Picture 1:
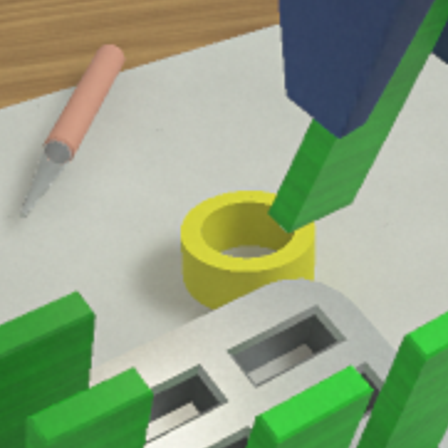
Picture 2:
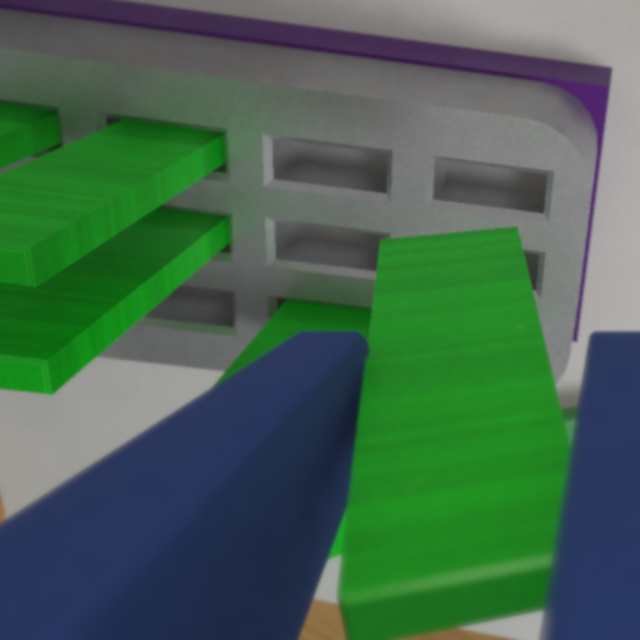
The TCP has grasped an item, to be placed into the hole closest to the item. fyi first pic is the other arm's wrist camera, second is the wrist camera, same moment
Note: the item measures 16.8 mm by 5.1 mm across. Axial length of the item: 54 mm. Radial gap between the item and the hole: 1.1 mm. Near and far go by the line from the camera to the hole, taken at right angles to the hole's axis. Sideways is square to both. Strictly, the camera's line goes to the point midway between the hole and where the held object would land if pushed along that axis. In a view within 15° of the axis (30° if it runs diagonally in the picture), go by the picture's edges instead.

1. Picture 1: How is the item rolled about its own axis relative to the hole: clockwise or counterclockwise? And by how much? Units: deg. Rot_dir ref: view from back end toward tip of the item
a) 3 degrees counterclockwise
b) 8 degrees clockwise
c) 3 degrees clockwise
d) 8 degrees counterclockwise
d
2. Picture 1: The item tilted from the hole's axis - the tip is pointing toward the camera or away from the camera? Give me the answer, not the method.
Toward
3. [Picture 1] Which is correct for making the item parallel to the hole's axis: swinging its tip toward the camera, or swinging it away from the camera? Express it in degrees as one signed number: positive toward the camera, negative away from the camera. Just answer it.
-10
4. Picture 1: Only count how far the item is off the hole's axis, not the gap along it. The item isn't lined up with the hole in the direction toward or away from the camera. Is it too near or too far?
Too far
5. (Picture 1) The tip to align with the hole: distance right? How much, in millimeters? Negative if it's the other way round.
2.8
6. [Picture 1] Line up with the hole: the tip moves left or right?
Right
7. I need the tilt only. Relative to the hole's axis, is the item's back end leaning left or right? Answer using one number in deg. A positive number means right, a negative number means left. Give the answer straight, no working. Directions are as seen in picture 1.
9
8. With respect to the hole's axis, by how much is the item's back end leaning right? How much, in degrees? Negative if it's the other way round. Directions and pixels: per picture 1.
9
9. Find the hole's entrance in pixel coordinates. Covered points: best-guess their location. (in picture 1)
[287, 345]
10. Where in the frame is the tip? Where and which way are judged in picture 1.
[309, 210]
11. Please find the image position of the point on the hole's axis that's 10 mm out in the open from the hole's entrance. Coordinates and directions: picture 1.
[297, 312]
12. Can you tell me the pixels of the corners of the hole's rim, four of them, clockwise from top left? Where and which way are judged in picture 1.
[233, 352], [315, 310], [339, 338], [256, 381]
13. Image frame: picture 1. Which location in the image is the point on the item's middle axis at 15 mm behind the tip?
[344, 142]
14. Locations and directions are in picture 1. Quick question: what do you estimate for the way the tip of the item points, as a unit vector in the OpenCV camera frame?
[-0.27, 0.73, 0.63]
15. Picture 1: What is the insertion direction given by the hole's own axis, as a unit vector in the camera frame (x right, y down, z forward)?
[-0.06, 0.67, 0.74]
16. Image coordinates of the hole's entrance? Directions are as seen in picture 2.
[488, 189]
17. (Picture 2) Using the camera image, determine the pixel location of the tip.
[451, 249]
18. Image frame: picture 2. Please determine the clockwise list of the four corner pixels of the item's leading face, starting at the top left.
[385, 240], [513, 228], [515, 256], [389, 270]
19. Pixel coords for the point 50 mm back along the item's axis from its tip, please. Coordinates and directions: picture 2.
[470, 561]
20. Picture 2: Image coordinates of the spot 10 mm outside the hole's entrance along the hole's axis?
[477, 211]
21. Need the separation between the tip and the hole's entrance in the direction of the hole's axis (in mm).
32.7 mm
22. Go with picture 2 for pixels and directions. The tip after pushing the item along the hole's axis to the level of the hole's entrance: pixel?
[494, 166]
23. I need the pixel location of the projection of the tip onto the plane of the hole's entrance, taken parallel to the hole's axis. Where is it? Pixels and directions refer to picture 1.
[276, 327]
